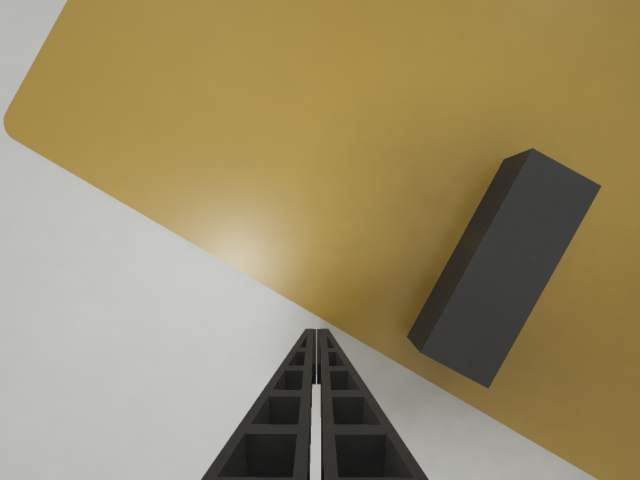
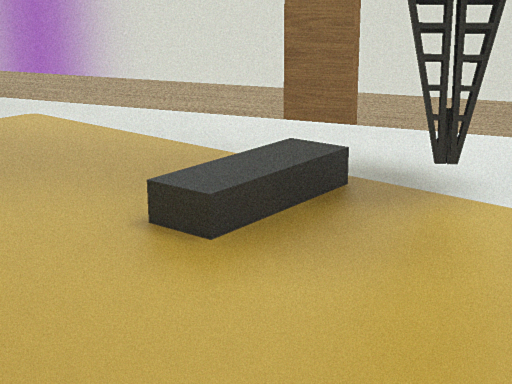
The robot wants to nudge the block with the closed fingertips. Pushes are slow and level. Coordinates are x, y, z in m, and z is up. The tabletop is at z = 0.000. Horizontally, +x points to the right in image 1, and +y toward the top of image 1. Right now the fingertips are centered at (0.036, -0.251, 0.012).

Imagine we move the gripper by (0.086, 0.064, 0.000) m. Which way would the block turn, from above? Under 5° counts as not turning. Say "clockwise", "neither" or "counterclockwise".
clockwise

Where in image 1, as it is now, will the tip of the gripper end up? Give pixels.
(533, 177)
